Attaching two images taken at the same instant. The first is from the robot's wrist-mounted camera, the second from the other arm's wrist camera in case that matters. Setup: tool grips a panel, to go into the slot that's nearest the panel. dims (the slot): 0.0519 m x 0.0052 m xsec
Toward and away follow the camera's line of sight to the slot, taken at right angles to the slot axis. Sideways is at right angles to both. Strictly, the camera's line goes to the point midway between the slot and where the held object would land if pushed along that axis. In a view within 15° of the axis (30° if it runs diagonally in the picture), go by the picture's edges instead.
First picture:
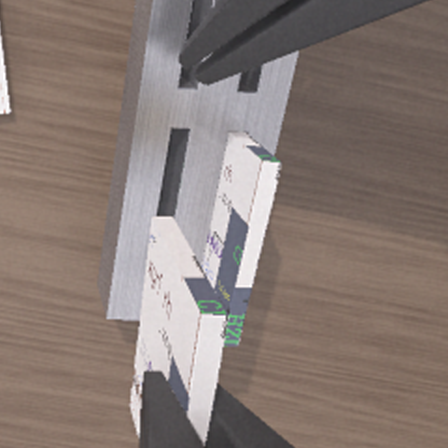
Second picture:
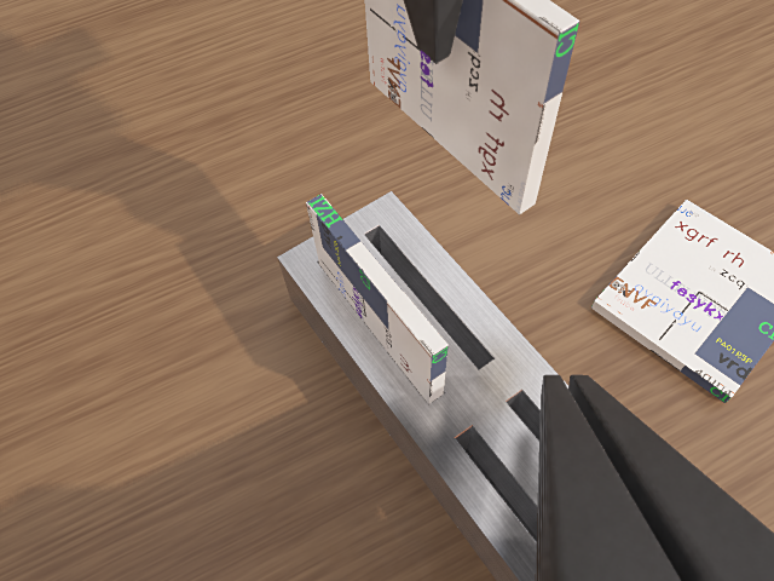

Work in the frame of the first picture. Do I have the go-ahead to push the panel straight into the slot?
Not yet. Twist the panel 2.7 deg clockwise, as seen from its back end. Shift the panel 14.5 mm right and 1.3 mm toward the camera. Then push it straight in.
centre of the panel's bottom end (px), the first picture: (149, 316)
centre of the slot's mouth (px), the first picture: (165, 217)
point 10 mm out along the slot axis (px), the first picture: (173, 231)
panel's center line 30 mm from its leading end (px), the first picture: (176, 390)
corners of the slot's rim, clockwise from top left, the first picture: (171, 128), (190, 129), (160, 298), (143, 297)
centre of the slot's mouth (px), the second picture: (425, 292)
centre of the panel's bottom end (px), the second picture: (447, 139)
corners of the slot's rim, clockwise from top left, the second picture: (364, 233), (378, 225), (494, 358), (478, 369)
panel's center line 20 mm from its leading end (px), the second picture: (451, 68)
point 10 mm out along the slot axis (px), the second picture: (426, 273)
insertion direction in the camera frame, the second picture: [0.03, 0.50, 0.86]
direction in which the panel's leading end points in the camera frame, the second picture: [0.03, 0.51, 0.86]
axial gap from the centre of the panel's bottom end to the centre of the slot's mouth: 44.7 mm
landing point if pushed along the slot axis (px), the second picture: (440, 249)
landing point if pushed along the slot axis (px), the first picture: (121, 243)
